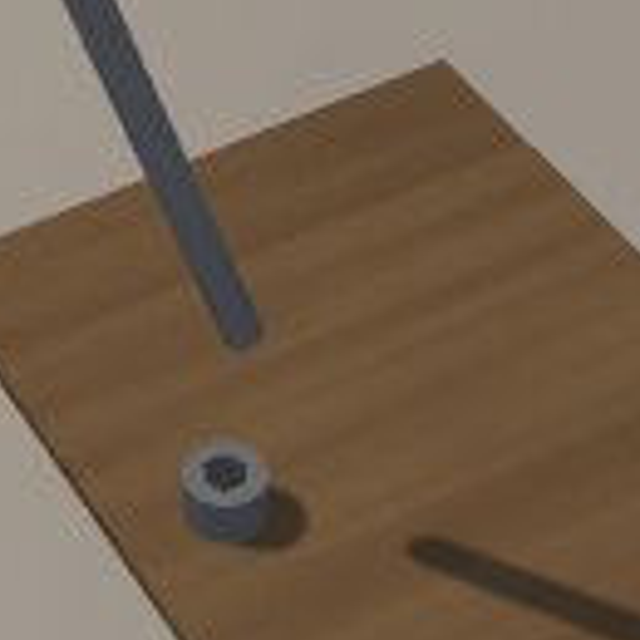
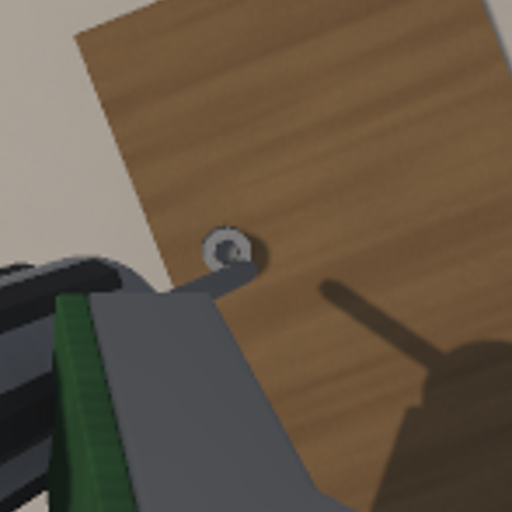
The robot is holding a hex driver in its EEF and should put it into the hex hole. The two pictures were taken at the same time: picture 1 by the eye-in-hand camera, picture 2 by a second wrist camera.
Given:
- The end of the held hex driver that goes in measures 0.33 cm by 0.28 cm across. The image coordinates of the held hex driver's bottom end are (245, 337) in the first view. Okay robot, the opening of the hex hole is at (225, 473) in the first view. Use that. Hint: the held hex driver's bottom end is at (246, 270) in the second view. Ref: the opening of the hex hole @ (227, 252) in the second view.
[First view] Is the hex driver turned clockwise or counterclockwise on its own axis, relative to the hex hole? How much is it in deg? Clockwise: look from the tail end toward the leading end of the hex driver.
Can't tell exactly from this view: somewhere between 43° clockwise and 6° clockwise. I'd look again from closer, or from another side.
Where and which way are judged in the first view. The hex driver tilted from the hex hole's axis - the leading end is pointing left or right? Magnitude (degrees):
17° right
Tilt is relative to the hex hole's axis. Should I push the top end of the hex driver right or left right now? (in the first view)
Right
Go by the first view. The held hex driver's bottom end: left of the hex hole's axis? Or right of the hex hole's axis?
right
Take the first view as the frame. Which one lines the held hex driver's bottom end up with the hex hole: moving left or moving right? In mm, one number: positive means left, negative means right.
2
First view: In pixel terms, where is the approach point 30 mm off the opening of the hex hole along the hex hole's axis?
(224, 216)
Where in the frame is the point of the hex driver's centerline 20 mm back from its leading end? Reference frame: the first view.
(165, 164)
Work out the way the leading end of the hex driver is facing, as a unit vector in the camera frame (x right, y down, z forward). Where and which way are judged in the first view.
[0.42, 0.67, 0.61]
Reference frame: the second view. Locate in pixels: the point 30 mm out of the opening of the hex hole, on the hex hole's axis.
(242, 280)
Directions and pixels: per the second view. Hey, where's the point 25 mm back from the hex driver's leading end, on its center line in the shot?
(201, 291)
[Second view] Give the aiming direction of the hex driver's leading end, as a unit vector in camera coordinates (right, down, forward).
[0.42, -0.07, 0.90]
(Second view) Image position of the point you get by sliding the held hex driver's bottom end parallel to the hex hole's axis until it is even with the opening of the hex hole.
(237, 255)
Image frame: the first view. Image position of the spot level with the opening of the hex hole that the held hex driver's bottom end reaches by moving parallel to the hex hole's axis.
(244, 475)
